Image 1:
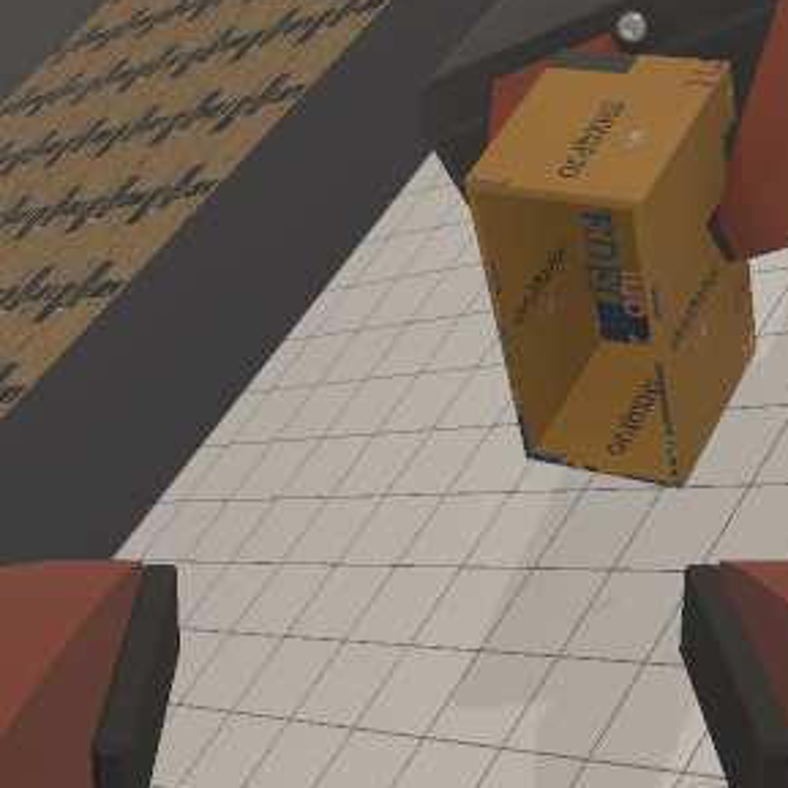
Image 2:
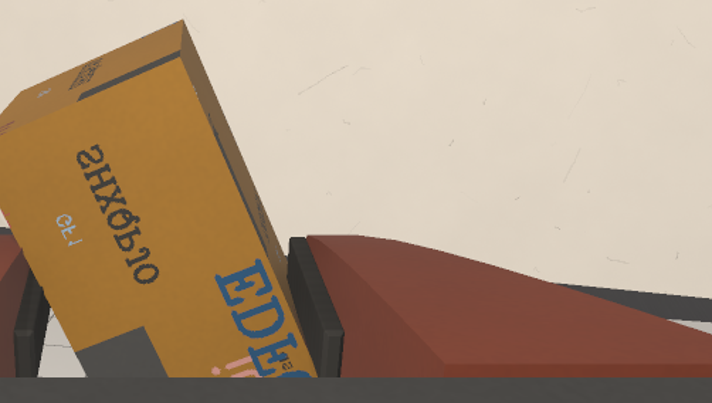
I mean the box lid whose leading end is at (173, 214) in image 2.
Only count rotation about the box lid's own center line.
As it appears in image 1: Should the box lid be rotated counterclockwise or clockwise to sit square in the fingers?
Counterclockwise

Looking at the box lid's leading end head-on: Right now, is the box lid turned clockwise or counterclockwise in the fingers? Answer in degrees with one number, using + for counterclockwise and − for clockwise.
-24

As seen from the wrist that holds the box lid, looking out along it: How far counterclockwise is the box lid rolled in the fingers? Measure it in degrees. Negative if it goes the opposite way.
24

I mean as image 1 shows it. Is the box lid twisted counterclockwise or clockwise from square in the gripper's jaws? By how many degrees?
Clockwise, 24°
